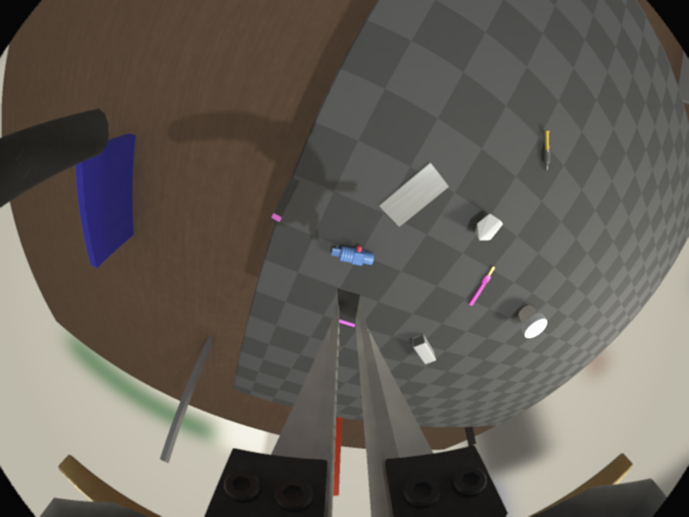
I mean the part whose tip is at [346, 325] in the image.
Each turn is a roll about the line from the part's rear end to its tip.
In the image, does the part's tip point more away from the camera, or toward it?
away
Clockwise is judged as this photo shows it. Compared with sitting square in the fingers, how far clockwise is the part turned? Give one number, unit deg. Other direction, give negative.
+17.4
